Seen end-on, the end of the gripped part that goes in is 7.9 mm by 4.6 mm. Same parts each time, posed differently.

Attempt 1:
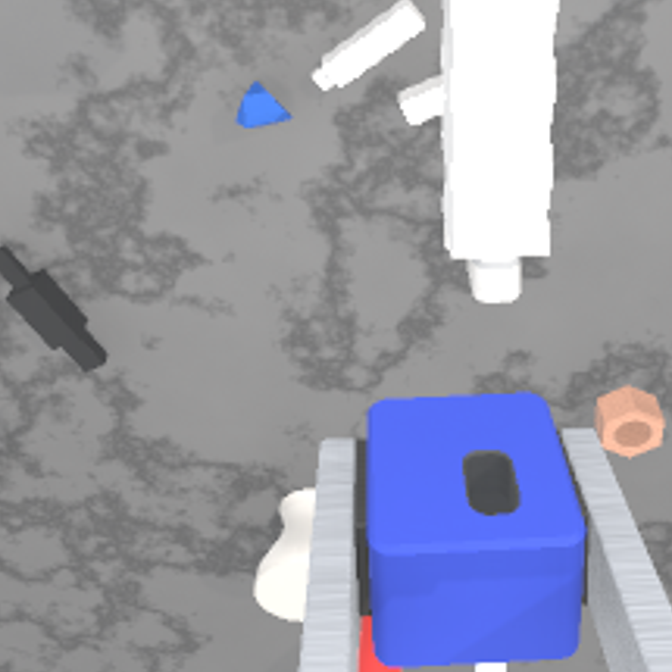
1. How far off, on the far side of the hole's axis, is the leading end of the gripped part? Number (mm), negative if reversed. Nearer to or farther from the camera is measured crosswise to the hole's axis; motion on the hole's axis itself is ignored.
0.0
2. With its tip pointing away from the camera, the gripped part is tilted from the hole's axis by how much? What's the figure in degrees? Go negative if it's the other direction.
0
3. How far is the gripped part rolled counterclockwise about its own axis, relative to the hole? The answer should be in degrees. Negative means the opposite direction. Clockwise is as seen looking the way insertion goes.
0
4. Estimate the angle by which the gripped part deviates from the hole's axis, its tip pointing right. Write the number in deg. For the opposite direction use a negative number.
0

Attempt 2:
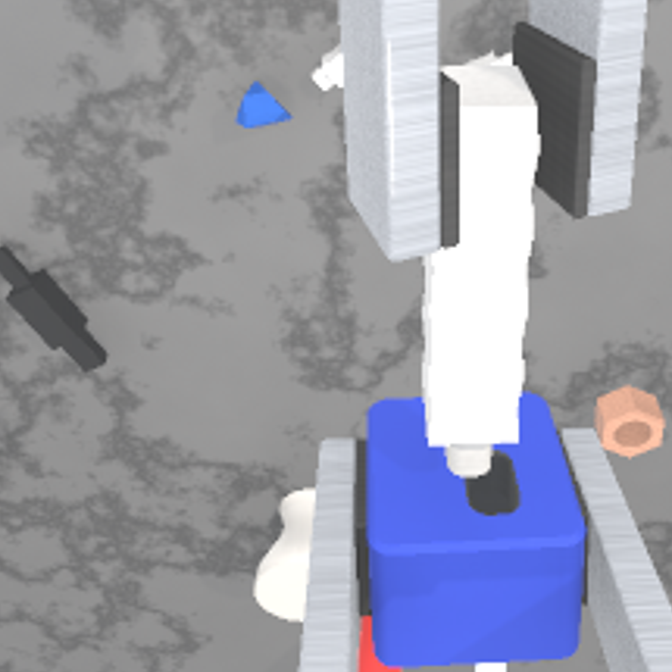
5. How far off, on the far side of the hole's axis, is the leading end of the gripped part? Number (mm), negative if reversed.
-0.3
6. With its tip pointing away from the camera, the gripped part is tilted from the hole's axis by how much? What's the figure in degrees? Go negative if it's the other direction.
4
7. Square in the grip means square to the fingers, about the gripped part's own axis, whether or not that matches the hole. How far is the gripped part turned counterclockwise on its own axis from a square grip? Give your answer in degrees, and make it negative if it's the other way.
-18
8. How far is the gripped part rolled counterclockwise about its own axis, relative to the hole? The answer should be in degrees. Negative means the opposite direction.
0
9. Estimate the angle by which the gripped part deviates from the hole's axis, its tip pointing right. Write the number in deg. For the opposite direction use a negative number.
-2

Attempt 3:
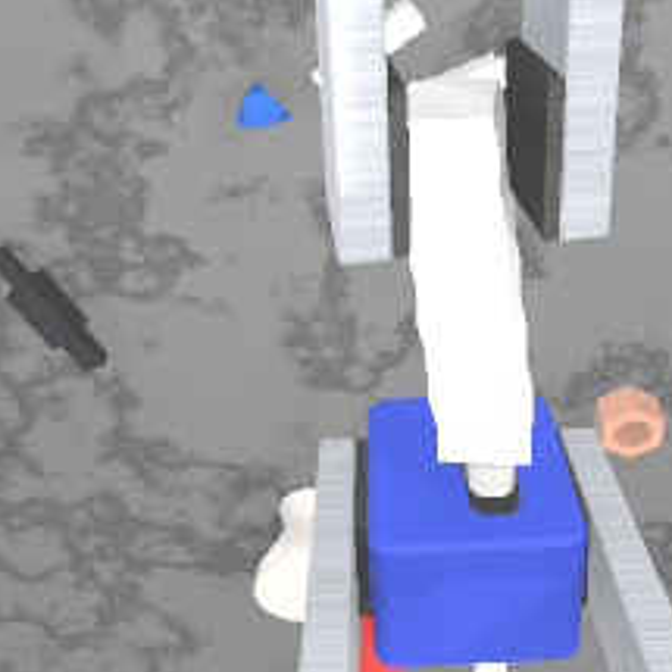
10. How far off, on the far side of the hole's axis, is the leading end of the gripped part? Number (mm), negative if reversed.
-2.1
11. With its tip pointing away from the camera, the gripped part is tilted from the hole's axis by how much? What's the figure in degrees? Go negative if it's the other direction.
3
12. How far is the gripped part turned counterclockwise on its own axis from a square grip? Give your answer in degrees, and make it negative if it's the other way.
-19
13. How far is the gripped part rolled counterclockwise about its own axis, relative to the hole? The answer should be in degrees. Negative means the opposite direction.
-12
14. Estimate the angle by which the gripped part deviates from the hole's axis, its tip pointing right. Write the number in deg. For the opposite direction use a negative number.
6

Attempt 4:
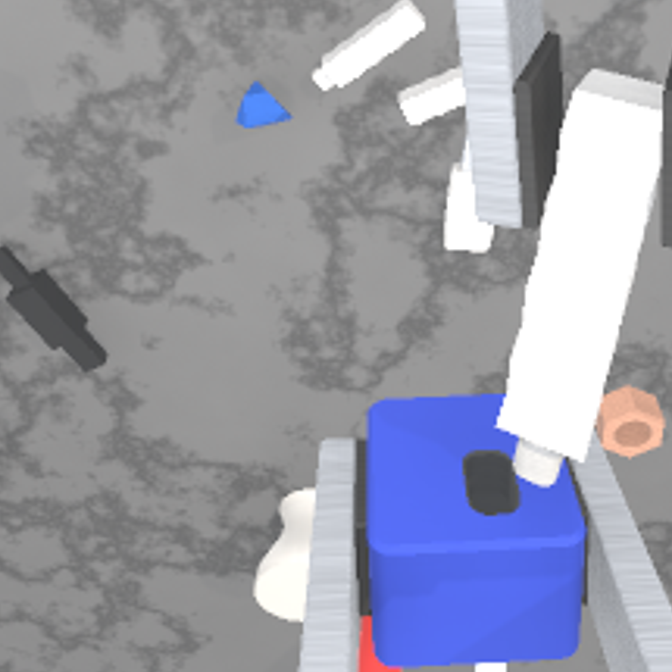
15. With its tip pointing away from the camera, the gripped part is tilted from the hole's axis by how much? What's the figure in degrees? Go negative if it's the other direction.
-3
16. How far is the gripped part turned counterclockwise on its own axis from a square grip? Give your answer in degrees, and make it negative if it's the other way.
1
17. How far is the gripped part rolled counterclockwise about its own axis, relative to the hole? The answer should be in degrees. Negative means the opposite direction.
-25
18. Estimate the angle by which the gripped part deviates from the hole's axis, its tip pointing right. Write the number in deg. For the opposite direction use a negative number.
-10

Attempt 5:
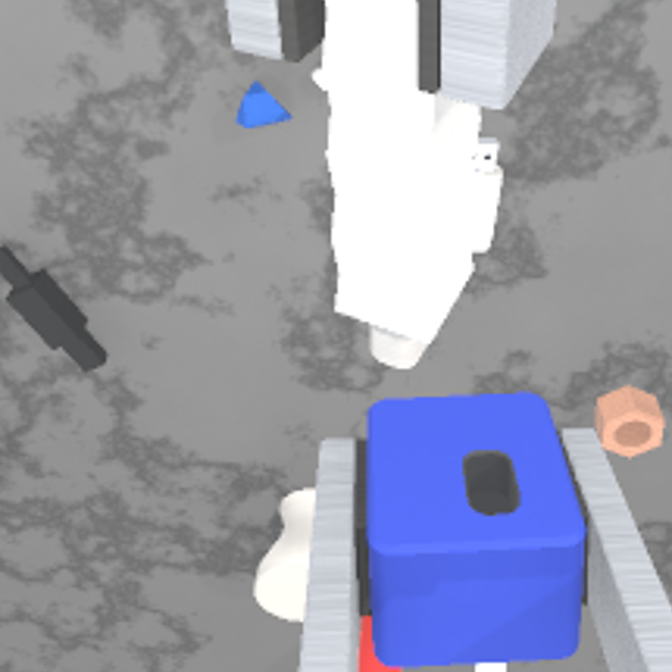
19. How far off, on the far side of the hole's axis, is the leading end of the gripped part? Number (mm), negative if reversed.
-6.4
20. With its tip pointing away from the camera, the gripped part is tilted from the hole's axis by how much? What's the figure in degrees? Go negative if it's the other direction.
9
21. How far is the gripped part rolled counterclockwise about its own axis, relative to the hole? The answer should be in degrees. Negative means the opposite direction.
-28
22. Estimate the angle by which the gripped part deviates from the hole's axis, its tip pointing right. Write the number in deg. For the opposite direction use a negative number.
-2

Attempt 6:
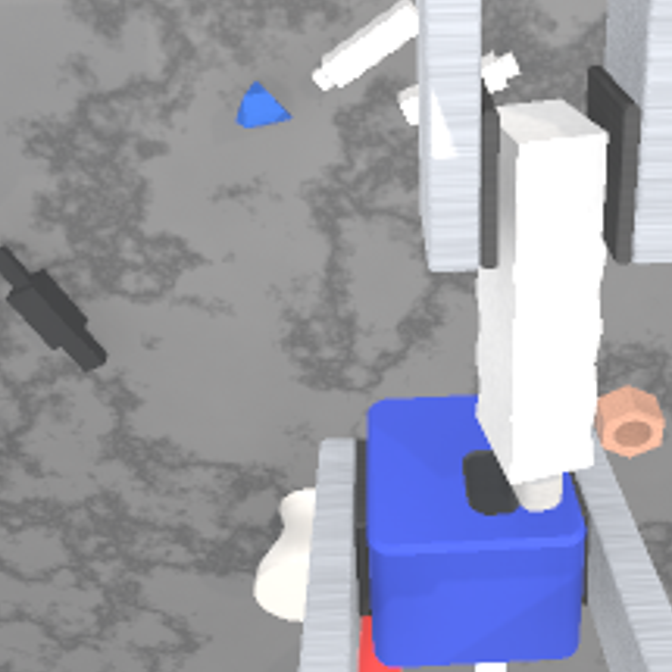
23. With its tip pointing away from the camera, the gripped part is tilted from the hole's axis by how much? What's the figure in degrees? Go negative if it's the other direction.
0
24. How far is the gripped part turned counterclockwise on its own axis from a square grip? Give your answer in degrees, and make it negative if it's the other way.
12
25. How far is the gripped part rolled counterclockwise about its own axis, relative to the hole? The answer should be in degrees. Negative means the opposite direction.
12
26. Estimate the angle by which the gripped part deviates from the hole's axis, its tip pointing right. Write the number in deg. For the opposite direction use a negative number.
0

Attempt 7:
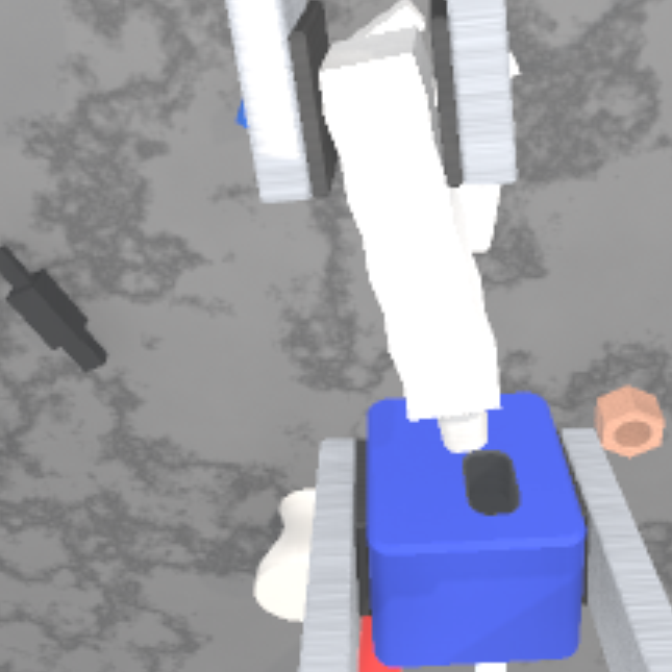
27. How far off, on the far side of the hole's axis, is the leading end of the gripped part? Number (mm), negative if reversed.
-1.3
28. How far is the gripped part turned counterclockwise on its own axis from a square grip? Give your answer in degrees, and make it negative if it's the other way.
-2
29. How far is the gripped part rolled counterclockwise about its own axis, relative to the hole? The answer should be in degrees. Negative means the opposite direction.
-6
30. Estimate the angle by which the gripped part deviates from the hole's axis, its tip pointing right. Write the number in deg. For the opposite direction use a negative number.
12

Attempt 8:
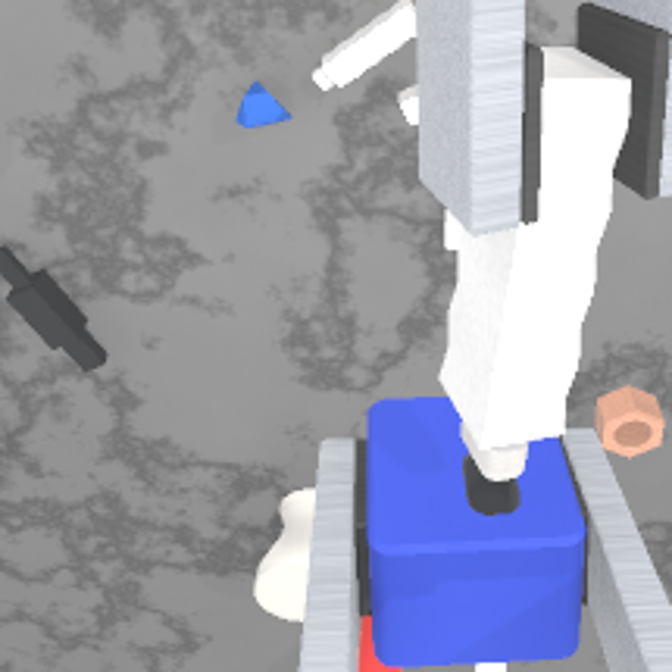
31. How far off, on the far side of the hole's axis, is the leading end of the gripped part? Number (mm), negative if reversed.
-3.1
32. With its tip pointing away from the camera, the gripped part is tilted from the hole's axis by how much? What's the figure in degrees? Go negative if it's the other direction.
-1
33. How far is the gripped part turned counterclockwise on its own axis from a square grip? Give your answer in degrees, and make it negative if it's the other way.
0
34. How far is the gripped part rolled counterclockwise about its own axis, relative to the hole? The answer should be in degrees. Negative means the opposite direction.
18
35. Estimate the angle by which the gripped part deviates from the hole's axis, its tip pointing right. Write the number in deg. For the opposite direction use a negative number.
-8
